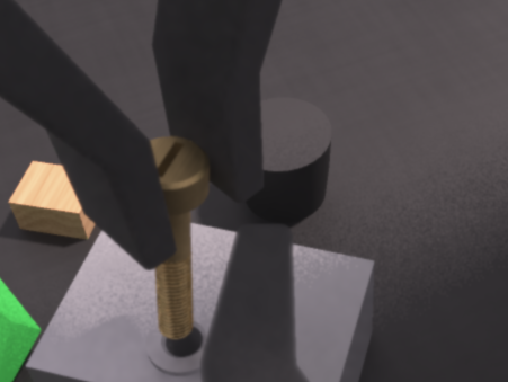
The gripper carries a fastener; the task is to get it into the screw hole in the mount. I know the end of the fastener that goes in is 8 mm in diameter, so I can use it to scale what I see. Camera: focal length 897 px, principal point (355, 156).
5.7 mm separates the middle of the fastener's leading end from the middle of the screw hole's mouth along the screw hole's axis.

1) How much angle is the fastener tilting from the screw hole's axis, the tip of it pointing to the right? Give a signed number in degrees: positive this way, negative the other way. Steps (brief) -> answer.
Tip at (176, 326)
50 mm back along its center line: (168, 161)
If it were straight, that would be at (138, 181)
The difference has a component of 34.9 px to the right
At about 5.41 px/mm, that's 34.9 / 5.41 = 6.5 mm
Its top leans asin(6.5 / 50) = 7° that way, so its tip points to the left
Final answer: -7
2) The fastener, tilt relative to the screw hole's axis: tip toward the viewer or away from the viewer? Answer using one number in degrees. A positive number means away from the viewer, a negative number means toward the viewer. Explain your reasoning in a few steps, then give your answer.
If it were straight, the fastener would be seen about 34° from end-on
It's seen about 38° from end-on
Its top leans 38 - 34 = 4° away from the viewer, so its tip points toward the viewer
Final answer: -4
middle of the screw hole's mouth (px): (183, 338)
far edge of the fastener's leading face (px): (172, 313)
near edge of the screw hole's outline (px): (187, 354)
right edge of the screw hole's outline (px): (201, 333)
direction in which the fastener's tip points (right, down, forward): [-0.10, 0.75, 0.65]
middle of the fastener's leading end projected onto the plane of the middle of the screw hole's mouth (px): (179, 339)
